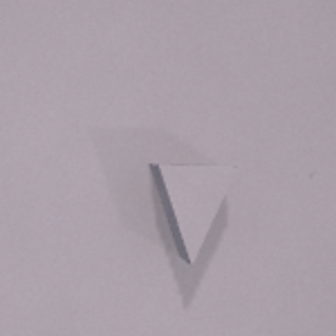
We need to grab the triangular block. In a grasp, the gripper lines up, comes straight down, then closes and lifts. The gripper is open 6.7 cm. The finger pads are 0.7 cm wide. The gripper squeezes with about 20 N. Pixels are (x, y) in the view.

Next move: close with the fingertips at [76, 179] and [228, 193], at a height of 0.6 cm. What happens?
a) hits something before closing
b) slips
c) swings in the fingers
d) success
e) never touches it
d
